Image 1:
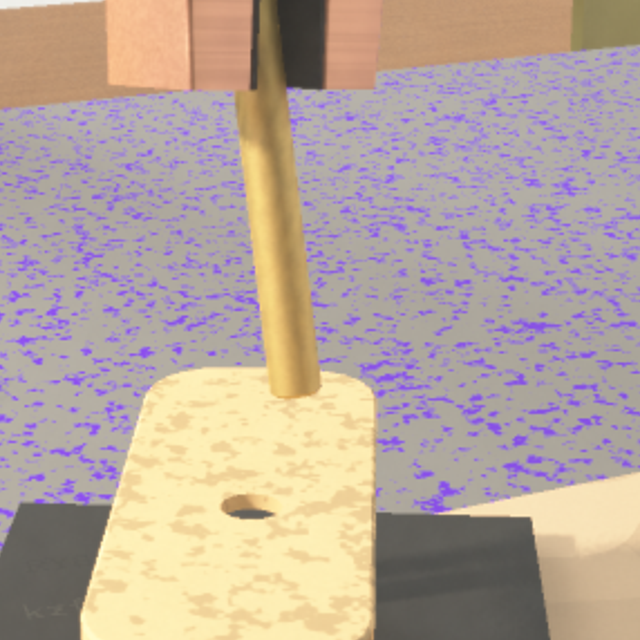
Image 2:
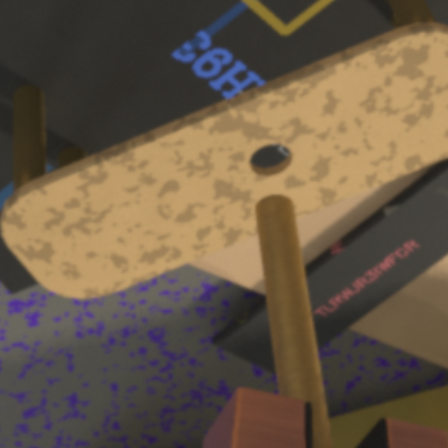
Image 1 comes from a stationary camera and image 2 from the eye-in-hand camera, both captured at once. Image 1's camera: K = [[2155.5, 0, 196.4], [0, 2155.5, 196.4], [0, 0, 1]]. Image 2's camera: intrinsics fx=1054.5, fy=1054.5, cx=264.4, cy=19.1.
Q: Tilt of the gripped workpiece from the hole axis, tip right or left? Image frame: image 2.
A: Right
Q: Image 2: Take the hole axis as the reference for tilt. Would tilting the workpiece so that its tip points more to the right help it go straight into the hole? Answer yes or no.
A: no
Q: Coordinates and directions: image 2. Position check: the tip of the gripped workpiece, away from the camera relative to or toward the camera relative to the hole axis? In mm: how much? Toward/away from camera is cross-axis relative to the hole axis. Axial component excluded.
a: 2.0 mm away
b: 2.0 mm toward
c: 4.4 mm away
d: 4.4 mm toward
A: d
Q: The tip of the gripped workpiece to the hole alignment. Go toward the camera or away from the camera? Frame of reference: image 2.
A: Away
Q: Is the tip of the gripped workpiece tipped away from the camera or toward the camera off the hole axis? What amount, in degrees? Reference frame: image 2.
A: 8.4° toward
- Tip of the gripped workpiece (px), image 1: (296, 393)
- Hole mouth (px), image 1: (251, 506)
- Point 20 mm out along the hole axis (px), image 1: (251, 320)
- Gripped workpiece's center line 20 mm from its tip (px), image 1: (272, 197)
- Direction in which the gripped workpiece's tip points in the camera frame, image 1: [0.12, 0.98, 0.14]
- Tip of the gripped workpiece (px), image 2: (273, 203)
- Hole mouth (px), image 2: (270, 160)
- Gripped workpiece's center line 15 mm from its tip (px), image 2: (288, 304)
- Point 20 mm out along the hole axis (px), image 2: (300, 266)
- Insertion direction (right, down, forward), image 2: [-0.19, -0.59, 0.79]
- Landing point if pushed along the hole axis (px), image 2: (257, 141)
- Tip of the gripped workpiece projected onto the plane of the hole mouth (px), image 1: (295, 506)
